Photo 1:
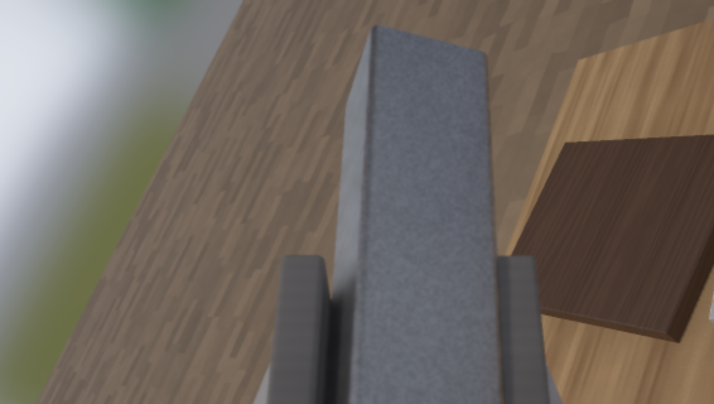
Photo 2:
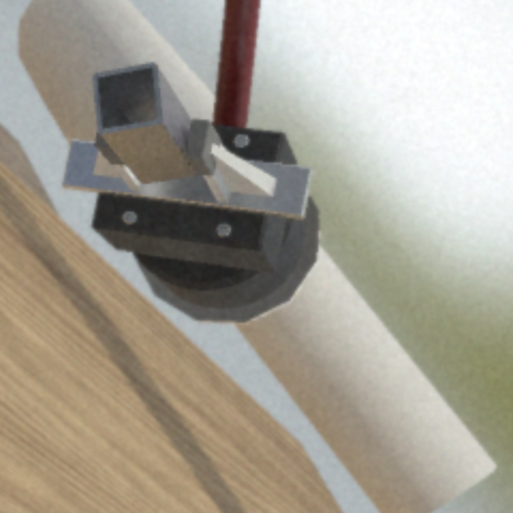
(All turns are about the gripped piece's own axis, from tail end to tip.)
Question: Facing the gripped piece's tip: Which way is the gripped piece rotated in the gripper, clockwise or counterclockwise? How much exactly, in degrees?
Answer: 17° counterclockwise
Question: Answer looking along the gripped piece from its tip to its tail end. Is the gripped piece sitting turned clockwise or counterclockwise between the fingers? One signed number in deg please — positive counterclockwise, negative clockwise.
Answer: 17
